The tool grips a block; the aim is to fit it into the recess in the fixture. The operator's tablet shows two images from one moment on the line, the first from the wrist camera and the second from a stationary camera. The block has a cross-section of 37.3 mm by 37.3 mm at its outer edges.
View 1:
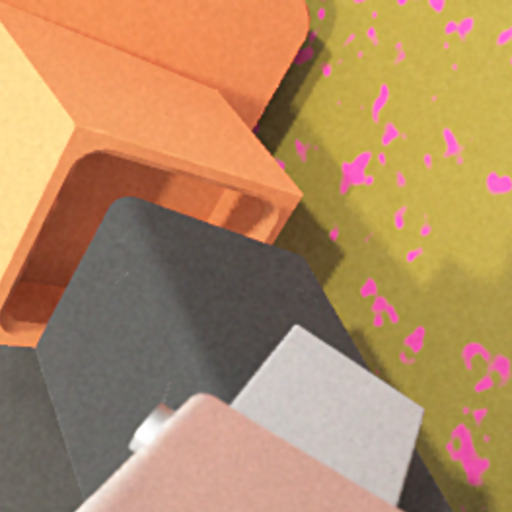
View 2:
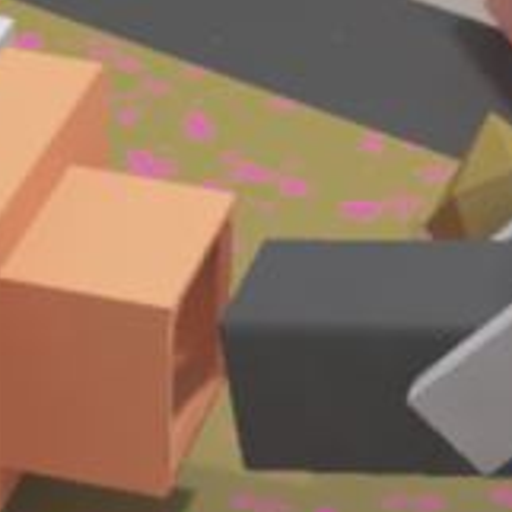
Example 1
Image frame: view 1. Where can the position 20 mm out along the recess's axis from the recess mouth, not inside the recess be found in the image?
[198, 333]

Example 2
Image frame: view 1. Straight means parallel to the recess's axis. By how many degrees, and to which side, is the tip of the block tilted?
7° to the right

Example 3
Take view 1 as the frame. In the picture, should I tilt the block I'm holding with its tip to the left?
Yes

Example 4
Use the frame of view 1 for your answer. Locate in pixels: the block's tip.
[177, 304]

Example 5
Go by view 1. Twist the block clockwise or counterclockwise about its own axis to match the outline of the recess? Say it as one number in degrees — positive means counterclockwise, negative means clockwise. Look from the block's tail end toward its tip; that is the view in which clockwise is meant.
0

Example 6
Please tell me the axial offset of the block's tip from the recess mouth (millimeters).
12 mm

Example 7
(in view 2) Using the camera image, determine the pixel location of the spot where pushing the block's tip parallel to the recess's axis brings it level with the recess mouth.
[201, 344]

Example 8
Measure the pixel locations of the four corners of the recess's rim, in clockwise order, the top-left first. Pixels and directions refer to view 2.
[229, 222], [223, 370], [173, 468], [177, 315]

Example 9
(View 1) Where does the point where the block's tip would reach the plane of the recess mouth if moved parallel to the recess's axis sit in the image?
[148, 263]

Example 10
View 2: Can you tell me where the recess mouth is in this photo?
[201, 344]

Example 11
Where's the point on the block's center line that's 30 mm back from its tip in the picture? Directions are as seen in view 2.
[391, 356]

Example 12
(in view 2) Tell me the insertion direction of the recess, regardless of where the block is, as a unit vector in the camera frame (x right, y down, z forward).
[-0.98, -0.17, 0.13]

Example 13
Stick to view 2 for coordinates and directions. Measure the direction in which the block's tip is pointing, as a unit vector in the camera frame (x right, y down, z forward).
[-0.97, -0.01, 0.23]

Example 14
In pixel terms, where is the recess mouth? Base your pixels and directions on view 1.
[148, 263]

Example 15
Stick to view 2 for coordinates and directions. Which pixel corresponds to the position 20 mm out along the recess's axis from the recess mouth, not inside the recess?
[292, 360]

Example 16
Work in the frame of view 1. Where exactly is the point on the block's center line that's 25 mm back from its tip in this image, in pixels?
[218, 394]

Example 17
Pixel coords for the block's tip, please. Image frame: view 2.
[254, 353]

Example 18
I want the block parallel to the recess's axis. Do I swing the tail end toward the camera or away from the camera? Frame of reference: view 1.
Away

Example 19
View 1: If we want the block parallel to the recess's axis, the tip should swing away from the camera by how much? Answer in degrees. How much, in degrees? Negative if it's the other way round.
-8
